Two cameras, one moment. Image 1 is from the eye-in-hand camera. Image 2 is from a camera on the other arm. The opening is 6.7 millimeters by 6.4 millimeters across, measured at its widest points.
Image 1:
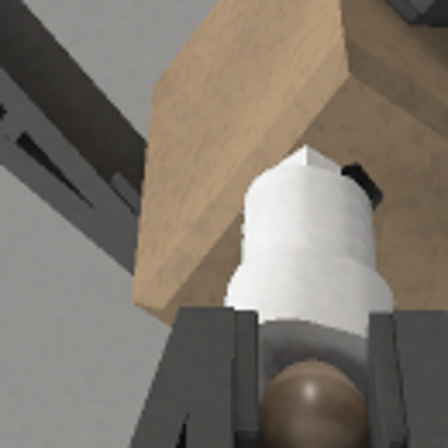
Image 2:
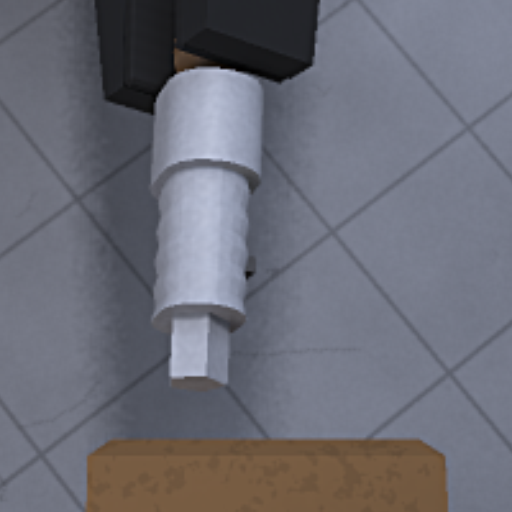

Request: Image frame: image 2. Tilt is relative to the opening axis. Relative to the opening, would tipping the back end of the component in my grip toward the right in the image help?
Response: No
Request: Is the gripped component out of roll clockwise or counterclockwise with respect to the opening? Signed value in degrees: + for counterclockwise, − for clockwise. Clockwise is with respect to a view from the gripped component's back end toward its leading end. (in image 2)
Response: 19
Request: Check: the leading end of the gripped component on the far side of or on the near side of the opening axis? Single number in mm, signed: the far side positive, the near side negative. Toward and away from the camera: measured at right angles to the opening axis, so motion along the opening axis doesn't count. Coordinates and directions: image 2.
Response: -5.7
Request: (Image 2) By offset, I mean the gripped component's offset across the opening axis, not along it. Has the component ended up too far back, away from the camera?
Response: No
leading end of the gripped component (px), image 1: (307, 175)
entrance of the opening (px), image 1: (345, 196)
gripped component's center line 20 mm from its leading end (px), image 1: (310, 305)
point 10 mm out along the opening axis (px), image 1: (351, 252)
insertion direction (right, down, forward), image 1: [0.02, -0.31, 0.95]
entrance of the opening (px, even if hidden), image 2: (215, 455)
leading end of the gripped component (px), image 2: (195, 383)
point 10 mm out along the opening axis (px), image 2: (215, 356)
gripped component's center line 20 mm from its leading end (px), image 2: (204, 189)
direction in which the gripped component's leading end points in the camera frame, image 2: [-0.04, 0.94, -0.34]
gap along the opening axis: 5.6 mm
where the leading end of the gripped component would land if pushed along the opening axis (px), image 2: (195, 441)
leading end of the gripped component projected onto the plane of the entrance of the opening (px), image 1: (305, 146)
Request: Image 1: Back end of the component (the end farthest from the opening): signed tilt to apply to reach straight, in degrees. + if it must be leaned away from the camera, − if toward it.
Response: -2°
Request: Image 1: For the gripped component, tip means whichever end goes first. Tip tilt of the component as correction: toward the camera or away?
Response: As correction, the tip should be tilted 2° away from the camera.
